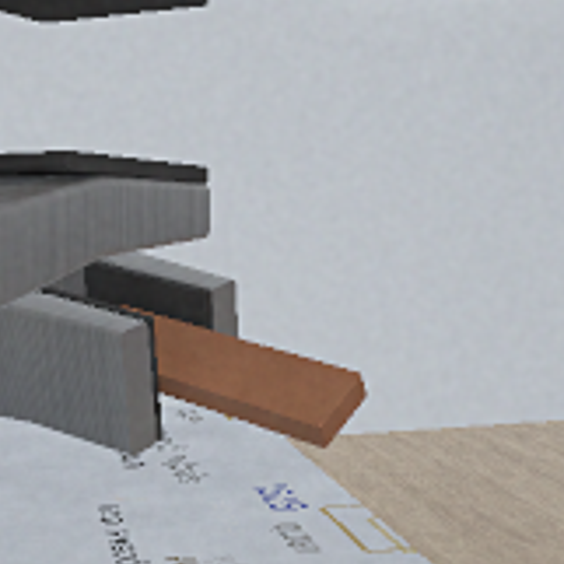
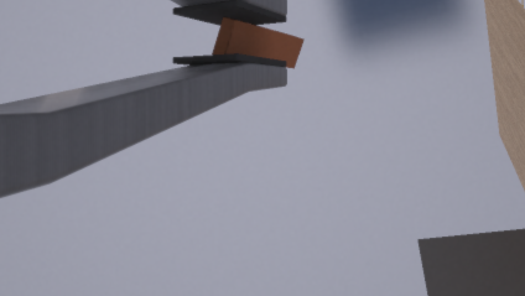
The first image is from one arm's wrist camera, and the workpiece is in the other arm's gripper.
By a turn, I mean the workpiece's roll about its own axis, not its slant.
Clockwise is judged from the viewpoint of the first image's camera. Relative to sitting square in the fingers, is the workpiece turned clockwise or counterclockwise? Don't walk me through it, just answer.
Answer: Counterclockwise
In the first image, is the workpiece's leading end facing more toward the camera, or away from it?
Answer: Toward
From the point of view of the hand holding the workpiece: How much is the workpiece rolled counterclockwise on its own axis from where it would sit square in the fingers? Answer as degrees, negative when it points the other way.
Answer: -21
